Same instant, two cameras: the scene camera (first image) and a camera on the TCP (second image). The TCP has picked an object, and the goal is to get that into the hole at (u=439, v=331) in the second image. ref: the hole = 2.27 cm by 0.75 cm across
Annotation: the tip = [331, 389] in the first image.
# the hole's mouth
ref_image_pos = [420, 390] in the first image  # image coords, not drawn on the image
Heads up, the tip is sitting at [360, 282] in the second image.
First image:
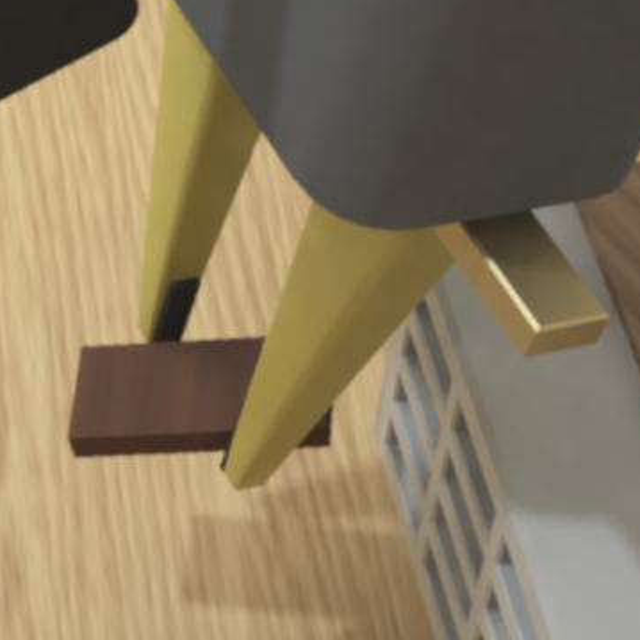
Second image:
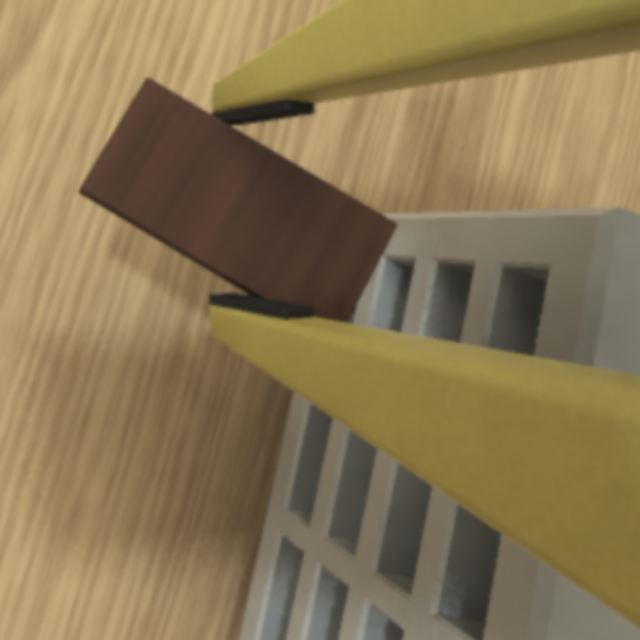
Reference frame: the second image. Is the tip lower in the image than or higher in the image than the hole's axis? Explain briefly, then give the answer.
Tip at [360, 282], hole at [439, 331]
Gap along the axis ≈ 14.6 mm
Pushed straight in, it lands at [435, 304]
Its miss has a component of 24.8 px up in the image
Scale that way ≈ 6.2 px/mm
Offset = 24.8 / 6.2 = 4.0 mm
Answer: Higher

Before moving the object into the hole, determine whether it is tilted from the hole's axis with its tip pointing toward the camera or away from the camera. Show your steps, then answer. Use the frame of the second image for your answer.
If it were straight, the object would be seen about 53° from end-on
It's seen about 69° from end-on
Its tail end leans 69 - 53 = 16° away from the camera, so its tip points toward the camera
Answer: Toward

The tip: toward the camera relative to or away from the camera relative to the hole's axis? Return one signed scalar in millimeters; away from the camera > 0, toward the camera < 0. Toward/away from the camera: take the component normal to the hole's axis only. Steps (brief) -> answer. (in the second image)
The second image: tip at [360, 282], hole at [439, 331]
The first image: tip at [331, 389], hole at [420, 390]
Let g be the gap along the axis, d the offset away from the second image's camera, and s the offset downward in the second image
s ≈ -4.0 mm
In the second image it looks 12.2 mm out along the axis: 0.73 g + 0.68 d + 0.01 s = 12.2
In the first image it looks 15.2 mm out along the axis: 0.97 g + 0.21 d - 0.14 s = 15.2
Solving: g = 14.6 mm, d = 2.3 mm
Answer: +2.3
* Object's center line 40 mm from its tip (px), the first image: [108, 400]
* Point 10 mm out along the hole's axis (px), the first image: [364, 397]
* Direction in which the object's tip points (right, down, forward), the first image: [0.97, -0.02, -0.25]
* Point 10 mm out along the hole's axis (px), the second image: [387, 316]
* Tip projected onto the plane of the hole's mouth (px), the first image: [413, 379]

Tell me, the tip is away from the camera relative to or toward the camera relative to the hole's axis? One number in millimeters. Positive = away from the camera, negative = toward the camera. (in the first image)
+4.1

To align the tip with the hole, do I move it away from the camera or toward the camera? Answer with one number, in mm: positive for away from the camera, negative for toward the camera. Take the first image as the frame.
-4.1

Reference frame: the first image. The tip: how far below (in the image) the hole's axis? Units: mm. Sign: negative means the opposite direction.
-2.1

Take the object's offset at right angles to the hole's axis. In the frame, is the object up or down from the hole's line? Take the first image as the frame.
It's up from the line in the frame.
